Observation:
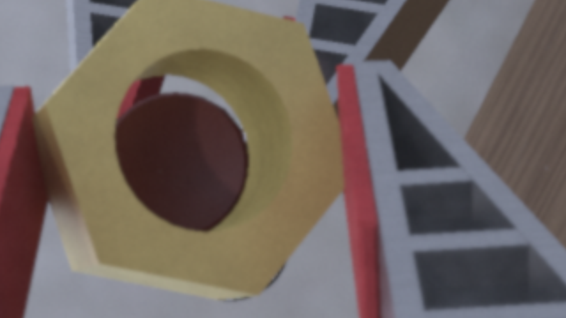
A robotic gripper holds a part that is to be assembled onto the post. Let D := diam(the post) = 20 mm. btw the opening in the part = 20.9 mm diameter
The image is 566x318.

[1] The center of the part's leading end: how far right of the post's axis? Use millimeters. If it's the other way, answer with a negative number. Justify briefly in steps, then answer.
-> Leading end at (169, 157), post at (174, 164)
Gap along the axis ≈ 6.9 mm
Pushed straight on, it lands at (173, 164)
Its miss has a component of 0.1 px left
Scale that way ≈ 7.74 px/mm
Offset = 0.1 / 7.74 = 0.0 mm
So: 0.0

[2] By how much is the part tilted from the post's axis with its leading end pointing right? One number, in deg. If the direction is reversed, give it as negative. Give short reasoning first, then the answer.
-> Leading end at (169, 157)
10 mm back along its center line: (189, 147)
If it were straight, that would be at (161, 147)
The difference has a component of 27.8 px right
At about 8.5 px/mm, that's 27.8 / 8.5 = 3.3 mm
Its rear end leans asin(3.3 / 10) = 19° that way, so its leading end points left
So: -19

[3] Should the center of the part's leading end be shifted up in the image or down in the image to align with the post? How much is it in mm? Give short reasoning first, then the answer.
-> Leading end at (169, 157), post at (174, 164)
Gap along the axis ≈ 6.9 mm
Pushed straight on, it lands at (173, 164)
Its miss has a component of 0.1 px up in the image
Scale that way ≈ 7.71 px/mm
Offset = 0.1 / 7.71 = 0.0 mm
So: 0.0 mm

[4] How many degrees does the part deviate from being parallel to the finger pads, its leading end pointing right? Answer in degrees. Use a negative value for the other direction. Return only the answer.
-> -19

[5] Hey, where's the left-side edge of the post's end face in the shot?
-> (104, 165)

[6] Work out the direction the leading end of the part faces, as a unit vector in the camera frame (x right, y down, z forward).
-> [-0.27, 0.17, 0.95]

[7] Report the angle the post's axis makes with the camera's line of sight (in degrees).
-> 9°

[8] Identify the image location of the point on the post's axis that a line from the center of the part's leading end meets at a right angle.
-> (169, 158)
